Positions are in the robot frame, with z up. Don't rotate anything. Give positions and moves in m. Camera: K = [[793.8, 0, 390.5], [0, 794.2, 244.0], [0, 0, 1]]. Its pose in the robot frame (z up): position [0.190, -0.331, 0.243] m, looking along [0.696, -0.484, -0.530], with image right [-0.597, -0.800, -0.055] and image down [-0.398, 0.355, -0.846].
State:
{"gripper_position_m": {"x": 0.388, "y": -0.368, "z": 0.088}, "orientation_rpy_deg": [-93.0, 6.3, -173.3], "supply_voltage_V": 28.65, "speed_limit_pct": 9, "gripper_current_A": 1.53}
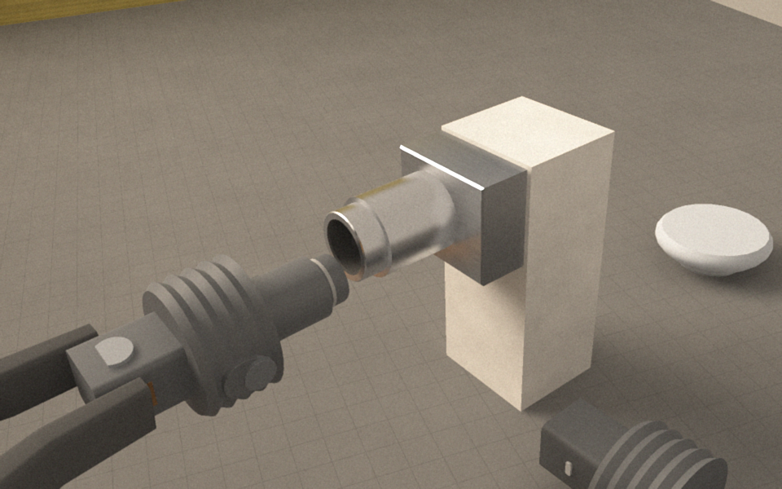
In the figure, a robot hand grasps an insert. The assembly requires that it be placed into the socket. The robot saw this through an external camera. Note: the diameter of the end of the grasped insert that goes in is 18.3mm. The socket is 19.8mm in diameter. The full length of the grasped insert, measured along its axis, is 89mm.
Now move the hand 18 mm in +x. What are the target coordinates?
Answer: {"x": 0.406, "y": -0.368, "z": 0.088}
